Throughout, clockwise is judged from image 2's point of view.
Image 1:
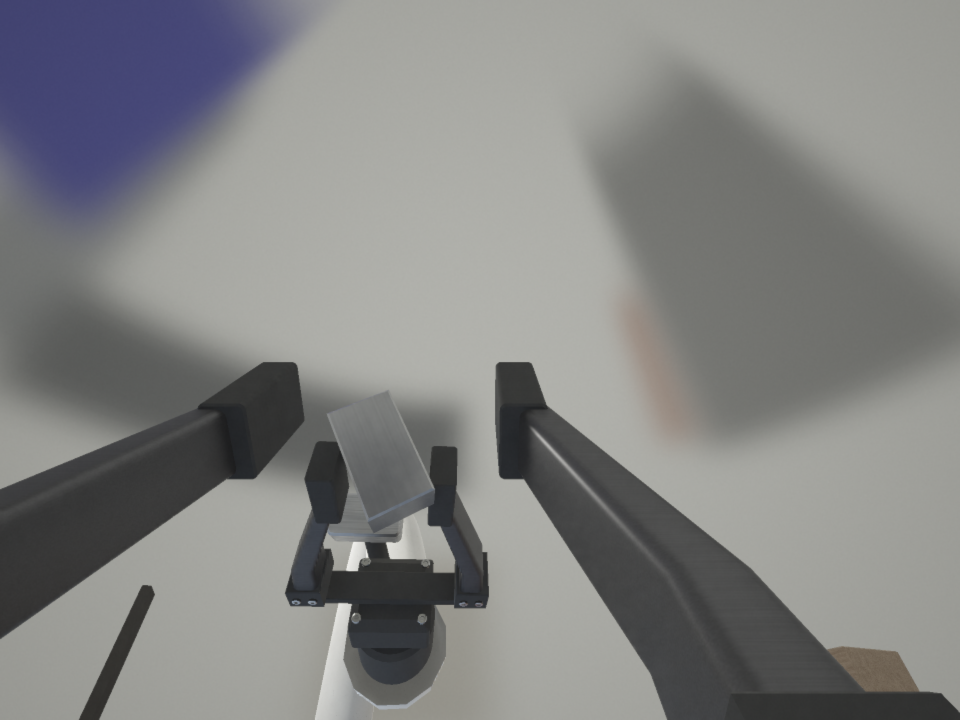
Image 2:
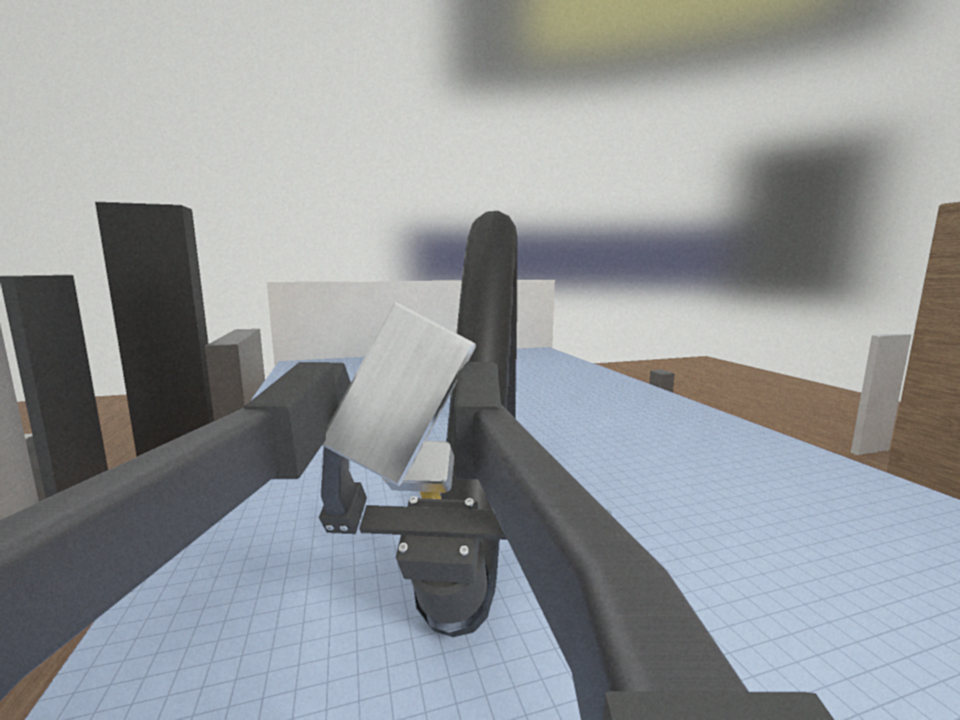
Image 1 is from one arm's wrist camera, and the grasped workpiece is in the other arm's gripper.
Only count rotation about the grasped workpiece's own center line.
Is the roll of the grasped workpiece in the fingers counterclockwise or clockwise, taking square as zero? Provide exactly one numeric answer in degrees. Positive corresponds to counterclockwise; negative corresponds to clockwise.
-28
